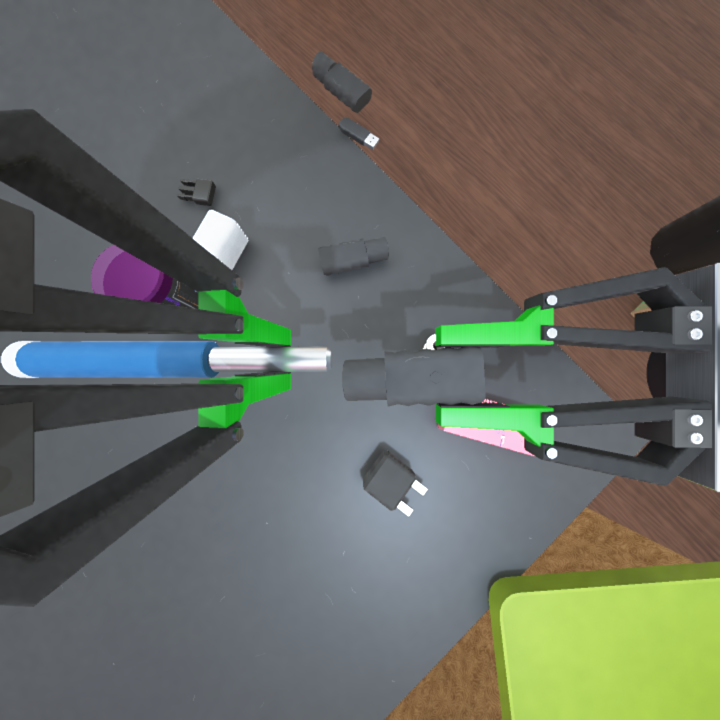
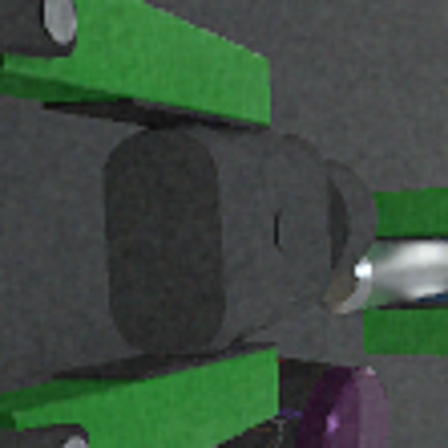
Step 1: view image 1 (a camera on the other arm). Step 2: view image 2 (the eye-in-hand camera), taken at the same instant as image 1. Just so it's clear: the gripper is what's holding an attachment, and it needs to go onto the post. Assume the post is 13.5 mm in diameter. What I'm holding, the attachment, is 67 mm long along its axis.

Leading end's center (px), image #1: (346, 380)
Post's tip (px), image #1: (331, 359)
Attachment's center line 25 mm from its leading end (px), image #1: (394, 378)
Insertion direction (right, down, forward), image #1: [-1.00, 0.00, 0.03]
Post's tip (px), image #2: (334, 278)
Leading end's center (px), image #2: (318, 218)
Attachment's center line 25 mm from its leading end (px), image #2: (274, 225)
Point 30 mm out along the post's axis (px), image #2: (261, 287)
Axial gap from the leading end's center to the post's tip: 8 mm
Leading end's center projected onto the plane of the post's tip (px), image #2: (335, 218)
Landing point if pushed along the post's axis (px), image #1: (331, 380)
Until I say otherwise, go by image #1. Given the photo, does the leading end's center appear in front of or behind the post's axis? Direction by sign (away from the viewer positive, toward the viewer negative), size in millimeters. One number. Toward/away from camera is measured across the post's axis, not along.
0
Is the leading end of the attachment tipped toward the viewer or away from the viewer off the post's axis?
Away
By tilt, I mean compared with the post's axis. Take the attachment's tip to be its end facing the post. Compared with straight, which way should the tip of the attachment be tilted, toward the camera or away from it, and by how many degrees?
Toward the camera, 7.8°
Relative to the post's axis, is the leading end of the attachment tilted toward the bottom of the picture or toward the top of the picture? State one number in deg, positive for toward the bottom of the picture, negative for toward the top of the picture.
2.9
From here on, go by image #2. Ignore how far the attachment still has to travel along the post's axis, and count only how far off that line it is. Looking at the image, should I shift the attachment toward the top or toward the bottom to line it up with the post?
Shift it toward the bottom of the image.
